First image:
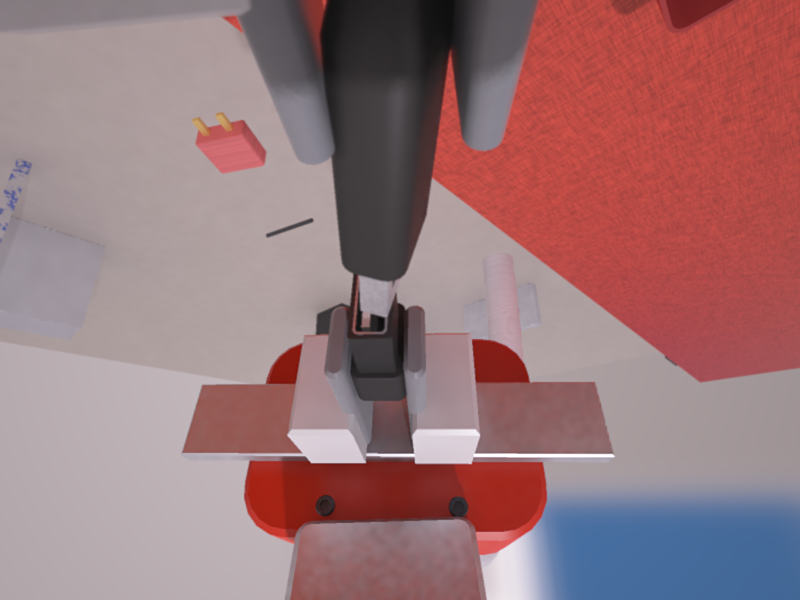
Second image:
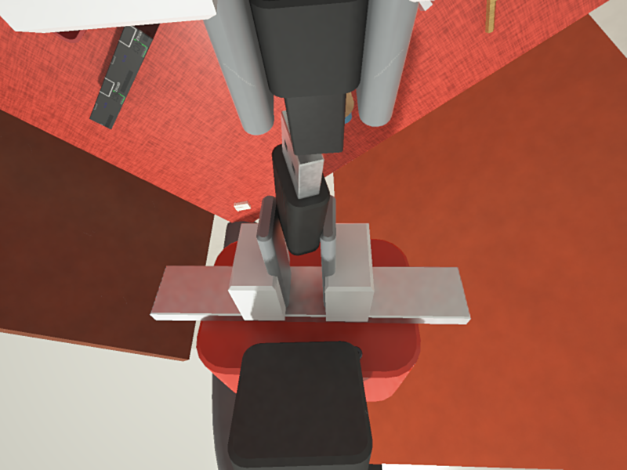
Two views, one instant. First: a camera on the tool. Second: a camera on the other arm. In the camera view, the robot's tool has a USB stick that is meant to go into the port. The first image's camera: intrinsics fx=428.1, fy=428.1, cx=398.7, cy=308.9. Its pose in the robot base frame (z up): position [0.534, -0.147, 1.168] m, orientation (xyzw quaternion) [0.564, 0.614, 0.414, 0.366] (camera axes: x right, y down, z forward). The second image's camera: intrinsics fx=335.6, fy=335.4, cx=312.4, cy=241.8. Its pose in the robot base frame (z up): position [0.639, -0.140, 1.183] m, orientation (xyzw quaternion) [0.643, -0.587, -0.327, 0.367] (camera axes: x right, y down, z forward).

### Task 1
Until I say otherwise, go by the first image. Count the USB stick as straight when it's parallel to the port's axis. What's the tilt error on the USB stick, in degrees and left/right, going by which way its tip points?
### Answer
6° left
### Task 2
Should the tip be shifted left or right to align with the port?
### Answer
Left
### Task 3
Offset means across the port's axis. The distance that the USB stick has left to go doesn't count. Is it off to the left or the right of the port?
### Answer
right
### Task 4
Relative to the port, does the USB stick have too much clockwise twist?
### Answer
Yes.
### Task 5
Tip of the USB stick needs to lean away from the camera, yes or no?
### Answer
No
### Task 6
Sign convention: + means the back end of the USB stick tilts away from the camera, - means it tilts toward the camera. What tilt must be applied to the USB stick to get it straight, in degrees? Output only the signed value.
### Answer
+2
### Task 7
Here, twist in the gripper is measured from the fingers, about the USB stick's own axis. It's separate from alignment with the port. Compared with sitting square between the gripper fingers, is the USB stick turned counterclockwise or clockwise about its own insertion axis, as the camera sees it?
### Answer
Clockwise
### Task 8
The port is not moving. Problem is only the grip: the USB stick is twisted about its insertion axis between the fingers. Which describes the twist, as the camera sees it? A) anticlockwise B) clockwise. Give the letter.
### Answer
B
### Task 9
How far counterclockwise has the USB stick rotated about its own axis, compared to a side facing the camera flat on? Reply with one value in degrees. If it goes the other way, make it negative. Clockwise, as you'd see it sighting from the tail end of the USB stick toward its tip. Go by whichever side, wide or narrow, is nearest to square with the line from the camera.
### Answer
-15
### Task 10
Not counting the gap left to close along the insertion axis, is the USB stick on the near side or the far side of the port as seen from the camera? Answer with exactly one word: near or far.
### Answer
near
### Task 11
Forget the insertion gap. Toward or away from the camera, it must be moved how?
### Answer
Away from the camera
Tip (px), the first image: x=384, y=286
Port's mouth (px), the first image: x=371, y=301
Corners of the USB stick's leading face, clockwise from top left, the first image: x=381, y=256, x=406, y=262, x=386, y=318, x=360, y=311
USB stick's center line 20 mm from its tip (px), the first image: x=387, y=193
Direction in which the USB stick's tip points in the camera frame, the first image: [-0.05, 0.55, 0.83]
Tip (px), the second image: x=302, y=134
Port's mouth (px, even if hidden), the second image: x=316, y=113
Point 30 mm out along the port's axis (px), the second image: x=321, y=199
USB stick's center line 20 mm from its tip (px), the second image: x=299, y=191
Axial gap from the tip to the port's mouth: 4.7 mm
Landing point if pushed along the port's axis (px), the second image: x=299, y=115
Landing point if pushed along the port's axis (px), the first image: x=386, y=302
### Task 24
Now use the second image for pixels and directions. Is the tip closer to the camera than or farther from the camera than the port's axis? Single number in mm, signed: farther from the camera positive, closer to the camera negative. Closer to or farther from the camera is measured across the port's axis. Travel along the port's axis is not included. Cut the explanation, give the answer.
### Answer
-0.1
